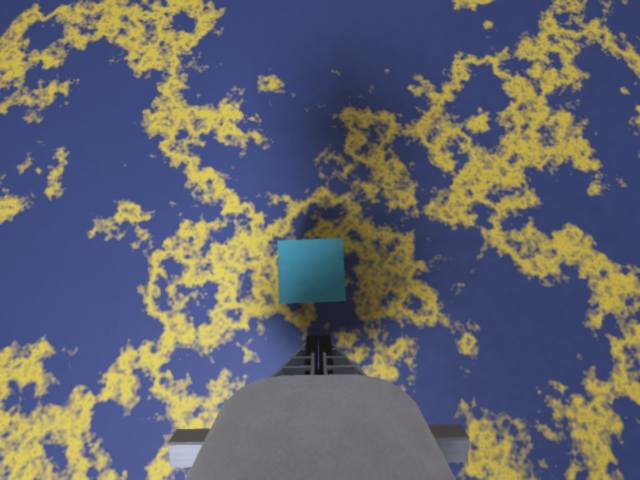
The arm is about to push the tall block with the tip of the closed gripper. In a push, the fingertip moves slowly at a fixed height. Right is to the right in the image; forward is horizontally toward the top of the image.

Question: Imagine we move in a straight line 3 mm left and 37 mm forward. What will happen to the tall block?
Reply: It slides along with almost no turn.

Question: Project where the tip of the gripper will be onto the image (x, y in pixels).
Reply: (313, 283)

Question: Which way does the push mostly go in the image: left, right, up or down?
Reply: up

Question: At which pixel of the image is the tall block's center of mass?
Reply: (312, 272)

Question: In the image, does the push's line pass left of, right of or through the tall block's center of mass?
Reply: Through it
